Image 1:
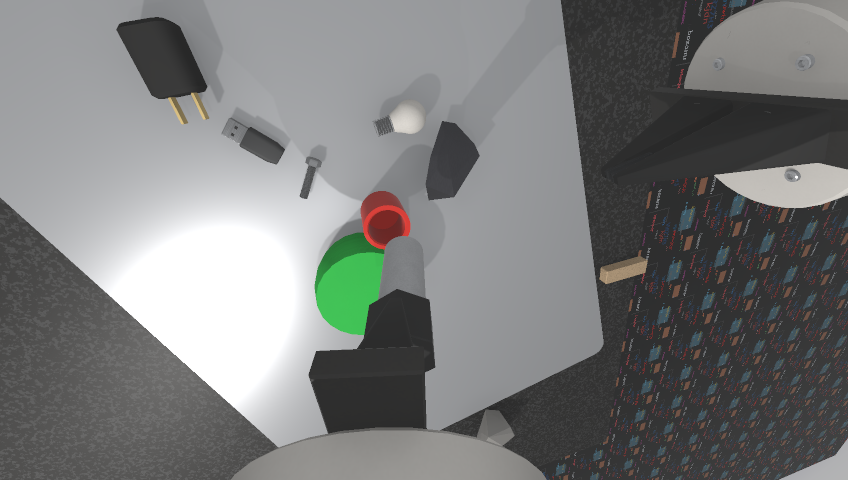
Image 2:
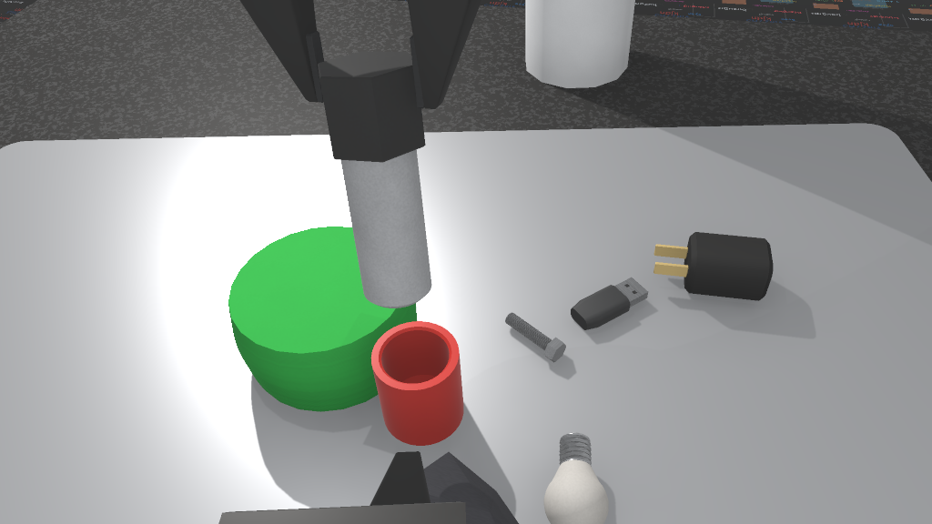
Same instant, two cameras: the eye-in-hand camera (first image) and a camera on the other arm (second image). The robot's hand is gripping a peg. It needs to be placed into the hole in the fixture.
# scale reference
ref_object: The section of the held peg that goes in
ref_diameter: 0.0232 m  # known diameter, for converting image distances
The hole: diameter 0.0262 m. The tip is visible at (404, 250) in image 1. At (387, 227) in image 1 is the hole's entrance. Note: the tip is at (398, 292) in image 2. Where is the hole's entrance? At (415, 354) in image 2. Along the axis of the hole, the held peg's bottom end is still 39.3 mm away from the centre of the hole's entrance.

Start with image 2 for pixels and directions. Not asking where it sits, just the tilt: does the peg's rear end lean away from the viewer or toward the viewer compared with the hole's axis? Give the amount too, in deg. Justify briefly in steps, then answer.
If it were straight, the peg would be seen about 45° from end-on
It's seen about 58° from end-on
Its rear end leans 58 - 45 = 13° away from the viewer, so its tip points toward the viewer
Answer: 13° away
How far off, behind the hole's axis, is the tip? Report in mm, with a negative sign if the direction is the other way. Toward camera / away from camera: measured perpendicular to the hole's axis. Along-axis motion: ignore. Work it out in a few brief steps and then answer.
Image 2: tip at (398, 292), hole at (415, 354)
Image 1: tip at (404, 250), hole at (387, 227)
Let g be the gap along the axis, d the offset away from image 2's camera, and s the offset to the right in image 2
s ≈ -2.5 mm
In image 2 it looks 21.6 mm out along the axis: 0.64 g + 0.77 d + 0.01 s = 21.6
In image 1 it looks 5.0 mm across the axis (right is positive): -0.95 d - 0.31 s = 5.0
Solving: g = 39.1 mm, d = -4.4 mm
Answer: -4.4
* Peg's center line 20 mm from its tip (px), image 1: (403, 270)
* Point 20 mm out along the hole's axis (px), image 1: (391, 239)
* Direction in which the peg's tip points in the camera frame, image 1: [-0.03, -0.51, 0.86]
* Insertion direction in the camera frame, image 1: [-0.23, -0.41, 0.88]
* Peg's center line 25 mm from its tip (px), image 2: (389, 227)
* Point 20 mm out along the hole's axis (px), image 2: (409, 319)
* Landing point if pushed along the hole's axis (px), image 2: (410, 364)
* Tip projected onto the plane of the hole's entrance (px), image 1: (394, 226)
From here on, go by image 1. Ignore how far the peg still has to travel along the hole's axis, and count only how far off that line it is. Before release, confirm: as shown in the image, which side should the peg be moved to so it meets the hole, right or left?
Left
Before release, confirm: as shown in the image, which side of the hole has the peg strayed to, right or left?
Right
